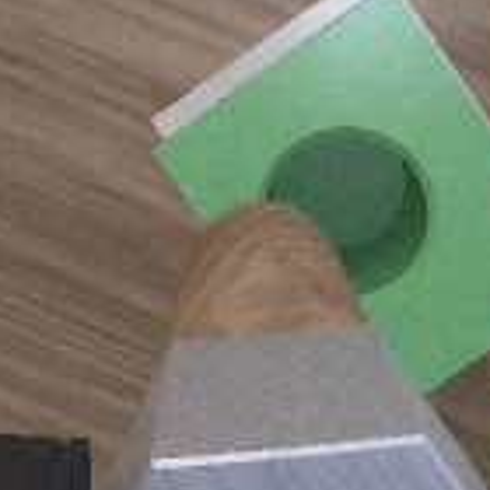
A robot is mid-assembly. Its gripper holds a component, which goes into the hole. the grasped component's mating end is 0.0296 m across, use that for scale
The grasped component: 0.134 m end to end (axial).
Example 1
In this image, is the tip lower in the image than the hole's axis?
Yes

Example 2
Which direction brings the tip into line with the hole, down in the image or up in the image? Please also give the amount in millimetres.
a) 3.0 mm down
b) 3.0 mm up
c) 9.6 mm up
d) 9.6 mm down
c

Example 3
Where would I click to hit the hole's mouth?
[346, 218]

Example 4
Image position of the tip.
[260, 278]

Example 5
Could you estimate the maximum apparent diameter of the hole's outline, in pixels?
166 px

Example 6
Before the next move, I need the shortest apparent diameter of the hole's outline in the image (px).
162 px

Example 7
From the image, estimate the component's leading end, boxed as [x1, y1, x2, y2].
[189, 207, 332, 347]

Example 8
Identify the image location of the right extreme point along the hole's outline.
[428, 218]

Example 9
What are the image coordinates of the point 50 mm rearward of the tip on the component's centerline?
[269, 352]

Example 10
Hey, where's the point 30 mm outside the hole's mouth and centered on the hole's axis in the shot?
[352, 247]

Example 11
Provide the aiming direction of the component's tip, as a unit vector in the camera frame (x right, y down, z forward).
[-0.03, -0.13, 0.99]

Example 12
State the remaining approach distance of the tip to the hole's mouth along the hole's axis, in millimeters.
Hard to tell from nearly end-on: probably 0 to 16 mm. A side view would help.
